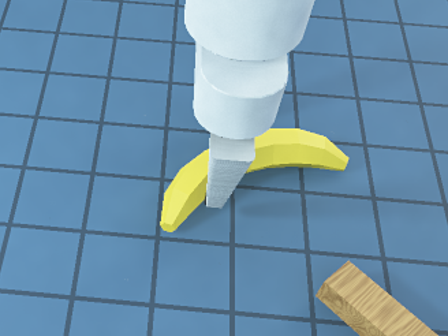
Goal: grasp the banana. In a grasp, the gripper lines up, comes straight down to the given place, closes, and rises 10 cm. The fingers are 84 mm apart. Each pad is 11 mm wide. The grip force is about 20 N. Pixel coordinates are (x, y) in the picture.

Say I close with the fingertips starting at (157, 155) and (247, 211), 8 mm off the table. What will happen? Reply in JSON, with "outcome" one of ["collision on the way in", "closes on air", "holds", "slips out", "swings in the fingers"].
{"outcome": "holds"}
